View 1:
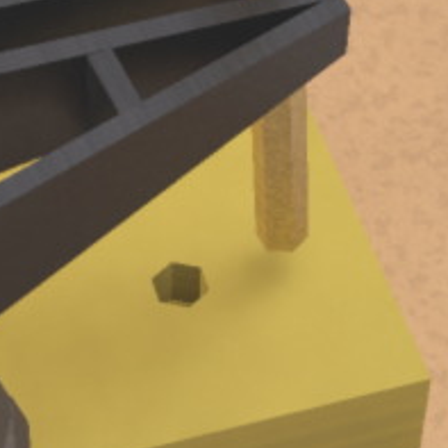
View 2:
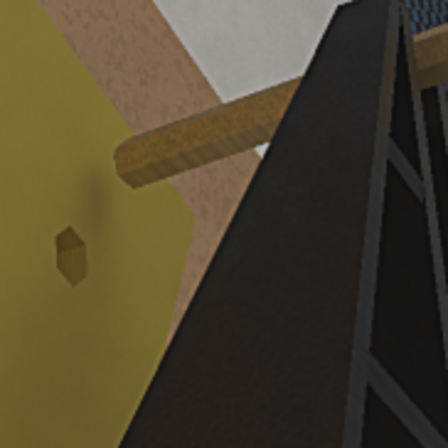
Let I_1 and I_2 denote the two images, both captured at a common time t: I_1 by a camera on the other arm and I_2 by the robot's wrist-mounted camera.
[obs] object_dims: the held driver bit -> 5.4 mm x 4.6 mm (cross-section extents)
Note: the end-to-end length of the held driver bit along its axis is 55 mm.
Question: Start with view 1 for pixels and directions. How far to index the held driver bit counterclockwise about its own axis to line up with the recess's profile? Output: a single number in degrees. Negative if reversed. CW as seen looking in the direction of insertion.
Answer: -7

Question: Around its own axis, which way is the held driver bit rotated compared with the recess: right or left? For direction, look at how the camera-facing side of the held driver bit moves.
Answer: Right

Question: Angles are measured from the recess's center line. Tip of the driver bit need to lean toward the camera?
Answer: No

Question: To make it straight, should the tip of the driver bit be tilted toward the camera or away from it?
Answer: The tip should be tilted 4° away from the camera.

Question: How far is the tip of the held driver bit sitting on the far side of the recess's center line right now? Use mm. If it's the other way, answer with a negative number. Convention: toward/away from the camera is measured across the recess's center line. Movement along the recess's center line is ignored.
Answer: 3.8

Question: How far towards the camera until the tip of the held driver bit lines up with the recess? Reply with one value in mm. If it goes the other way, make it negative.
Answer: 3.8

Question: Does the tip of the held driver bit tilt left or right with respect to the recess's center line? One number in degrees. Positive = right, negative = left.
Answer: 4

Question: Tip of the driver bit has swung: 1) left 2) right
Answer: 2

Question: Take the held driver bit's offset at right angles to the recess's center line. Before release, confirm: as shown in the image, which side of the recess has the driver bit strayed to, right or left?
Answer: Right

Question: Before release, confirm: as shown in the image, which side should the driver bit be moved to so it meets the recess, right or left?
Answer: Left
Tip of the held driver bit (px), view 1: [282, 236]
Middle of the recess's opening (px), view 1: [180, 284]
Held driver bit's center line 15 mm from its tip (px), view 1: [279, 131]
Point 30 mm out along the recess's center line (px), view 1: [183, 85]
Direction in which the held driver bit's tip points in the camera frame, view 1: [0.06, 0.68, 0.73]
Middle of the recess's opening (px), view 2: [71, 256]
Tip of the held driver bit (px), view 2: [127, 164]
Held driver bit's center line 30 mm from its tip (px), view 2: [372, 78]
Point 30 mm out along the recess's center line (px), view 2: [341, 180]
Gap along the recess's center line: 3.8 mm
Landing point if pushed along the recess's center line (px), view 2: [96, 174]
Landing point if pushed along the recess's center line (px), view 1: [280, 259]

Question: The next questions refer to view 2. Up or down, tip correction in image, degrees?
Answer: Up 2°

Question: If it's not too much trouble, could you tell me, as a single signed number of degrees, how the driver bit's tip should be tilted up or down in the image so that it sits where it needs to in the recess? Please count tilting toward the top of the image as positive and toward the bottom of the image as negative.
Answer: +2°
